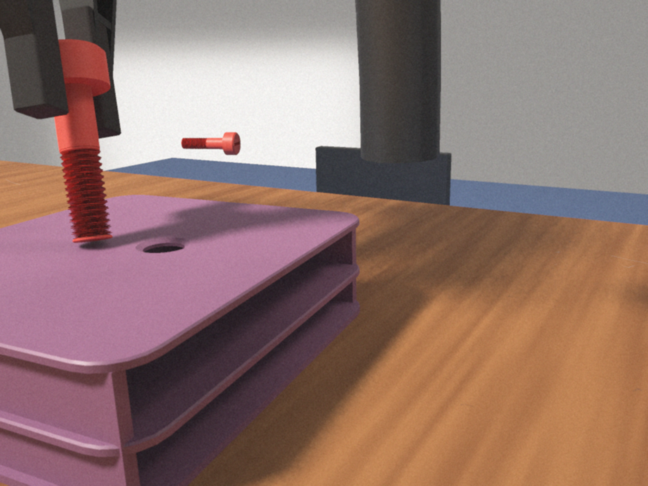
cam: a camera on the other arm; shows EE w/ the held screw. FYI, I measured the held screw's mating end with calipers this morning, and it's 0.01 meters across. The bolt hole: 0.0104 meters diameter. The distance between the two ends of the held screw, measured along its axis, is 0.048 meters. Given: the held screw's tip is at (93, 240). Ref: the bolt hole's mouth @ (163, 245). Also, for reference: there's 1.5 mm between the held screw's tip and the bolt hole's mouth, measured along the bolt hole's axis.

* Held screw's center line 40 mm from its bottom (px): (70, 83)
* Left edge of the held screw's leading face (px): (72, 242)
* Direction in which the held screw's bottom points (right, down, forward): [0.14, 0.99, 0.00]
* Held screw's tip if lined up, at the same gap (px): (163, 239)
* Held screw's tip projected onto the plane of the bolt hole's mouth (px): (93, 246)
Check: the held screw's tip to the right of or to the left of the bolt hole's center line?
Left
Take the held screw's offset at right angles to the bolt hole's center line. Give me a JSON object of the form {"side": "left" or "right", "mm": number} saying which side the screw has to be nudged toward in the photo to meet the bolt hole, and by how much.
{"side": "right", "mm": 16.7}
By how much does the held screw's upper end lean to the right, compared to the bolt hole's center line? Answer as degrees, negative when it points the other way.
-1
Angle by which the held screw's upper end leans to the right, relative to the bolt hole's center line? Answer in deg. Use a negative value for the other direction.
-1
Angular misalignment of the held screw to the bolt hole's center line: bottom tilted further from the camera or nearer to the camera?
Nearer
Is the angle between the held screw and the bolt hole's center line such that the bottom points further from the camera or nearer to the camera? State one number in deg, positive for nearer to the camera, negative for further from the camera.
+18
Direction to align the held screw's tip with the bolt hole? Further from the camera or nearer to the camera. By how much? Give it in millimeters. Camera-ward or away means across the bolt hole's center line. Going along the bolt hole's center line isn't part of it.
Nearer, 6.0 mm
